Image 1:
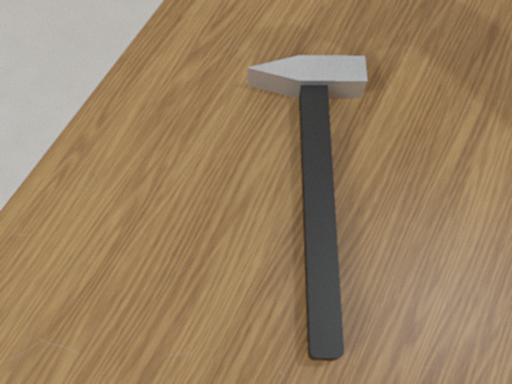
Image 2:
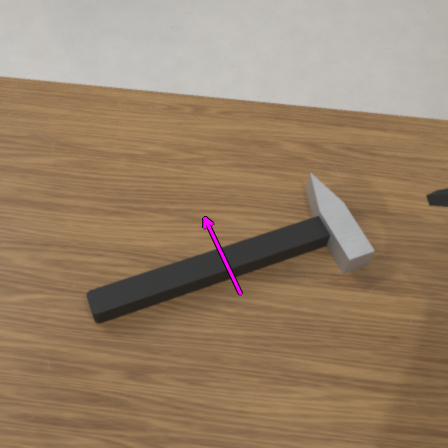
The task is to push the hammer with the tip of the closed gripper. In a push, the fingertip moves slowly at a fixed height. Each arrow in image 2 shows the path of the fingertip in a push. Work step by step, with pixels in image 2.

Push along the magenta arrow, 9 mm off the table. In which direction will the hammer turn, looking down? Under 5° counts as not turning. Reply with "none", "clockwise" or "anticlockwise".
Center of mass: (322, 232)
Path: (240, 293) to (205, 218)
Looking along the push, its line passes 89 mm left of the center of mass.
Pushing on the left turns it clockwise.
Answer: clockwise
